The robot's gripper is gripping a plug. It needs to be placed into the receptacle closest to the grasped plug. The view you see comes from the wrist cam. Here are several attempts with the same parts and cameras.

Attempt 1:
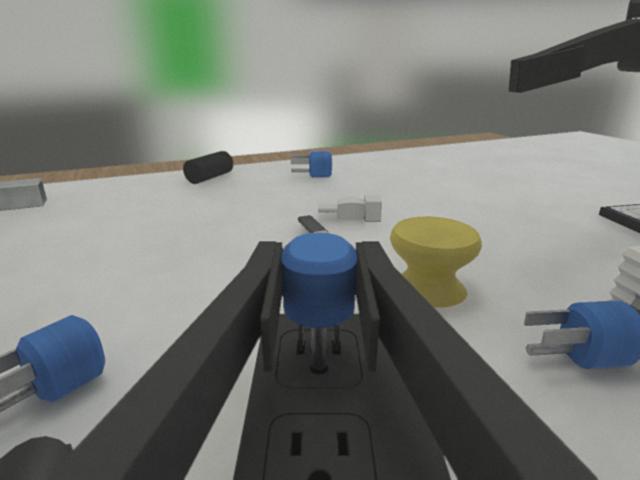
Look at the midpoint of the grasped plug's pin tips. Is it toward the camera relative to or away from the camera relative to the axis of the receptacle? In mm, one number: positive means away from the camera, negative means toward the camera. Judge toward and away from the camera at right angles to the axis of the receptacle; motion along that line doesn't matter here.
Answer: 0
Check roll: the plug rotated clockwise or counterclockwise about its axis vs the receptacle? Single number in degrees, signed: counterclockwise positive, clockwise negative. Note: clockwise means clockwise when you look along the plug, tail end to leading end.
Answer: 0
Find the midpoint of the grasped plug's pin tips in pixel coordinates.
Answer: (318, 354)
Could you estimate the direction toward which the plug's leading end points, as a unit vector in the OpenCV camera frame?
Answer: [0.00, 0.92, 0.40]

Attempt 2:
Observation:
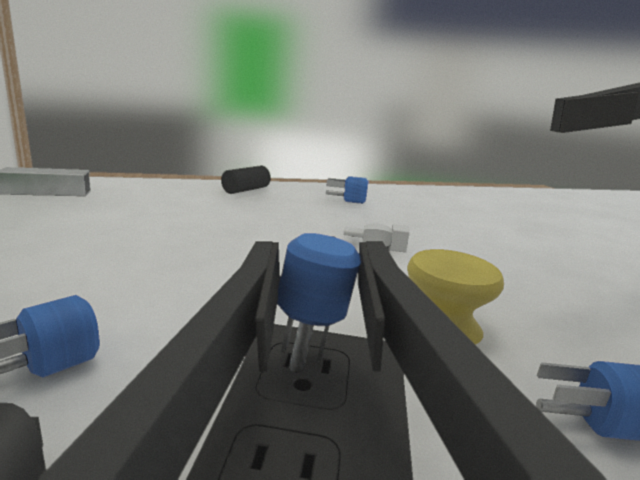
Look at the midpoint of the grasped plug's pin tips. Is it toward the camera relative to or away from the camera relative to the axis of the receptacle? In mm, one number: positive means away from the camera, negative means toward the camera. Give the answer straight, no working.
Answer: 2
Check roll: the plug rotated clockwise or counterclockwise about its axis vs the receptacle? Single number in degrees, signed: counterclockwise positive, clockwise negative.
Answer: -1
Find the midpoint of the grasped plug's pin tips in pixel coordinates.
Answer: (299, 360)
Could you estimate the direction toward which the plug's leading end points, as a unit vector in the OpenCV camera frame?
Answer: [-0.21, 0.94, 0.25]

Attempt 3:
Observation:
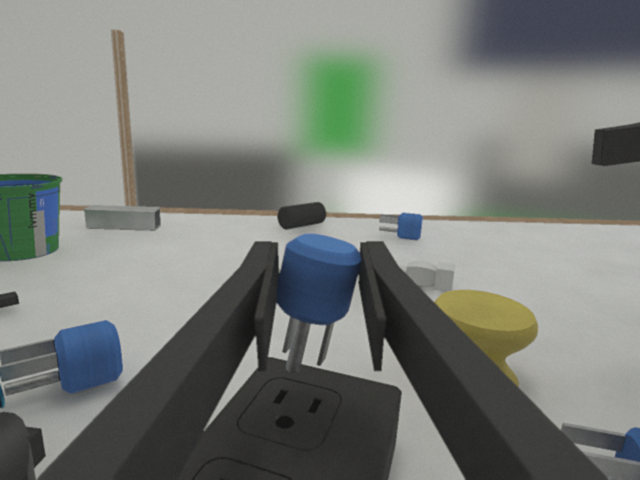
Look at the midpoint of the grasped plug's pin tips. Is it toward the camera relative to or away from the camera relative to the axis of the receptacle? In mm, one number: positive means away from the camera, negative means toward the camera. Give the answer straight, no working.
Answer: 5
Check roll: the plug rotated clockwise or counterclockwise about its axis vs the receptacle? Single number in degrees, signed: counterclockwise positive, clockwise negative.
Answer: 1
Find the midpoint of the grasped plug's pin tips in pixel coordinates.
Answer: (298, 362)
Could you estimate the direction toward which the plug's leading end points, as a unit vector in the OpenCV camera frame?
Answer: [-0.22, 0.95, 0.21]

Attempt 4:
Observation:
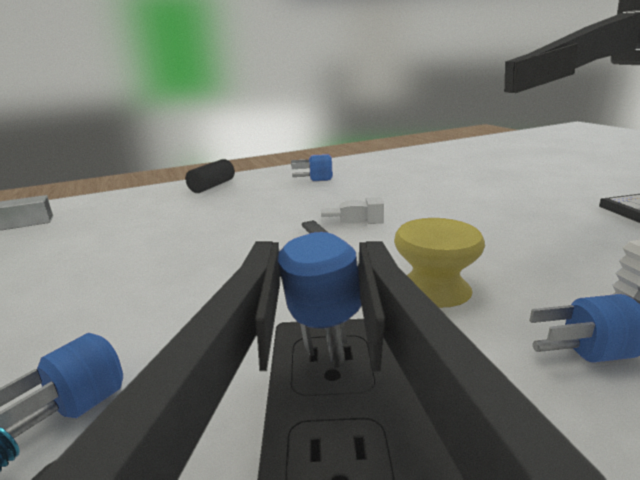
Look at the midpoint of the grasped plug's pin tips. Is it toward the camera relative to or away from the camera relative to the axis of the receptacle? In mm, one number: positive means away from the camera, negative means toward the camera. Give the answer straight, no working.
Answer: -2
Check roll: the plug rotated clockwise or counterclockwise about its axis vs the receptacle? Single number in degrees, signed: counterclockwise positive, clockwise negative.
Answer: 20
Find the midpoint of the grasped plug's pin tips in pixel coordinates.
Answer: (331, 353)
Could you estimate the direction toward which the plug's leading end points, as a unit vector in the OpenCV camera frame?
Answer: [0.14, 0.90, 0.40]
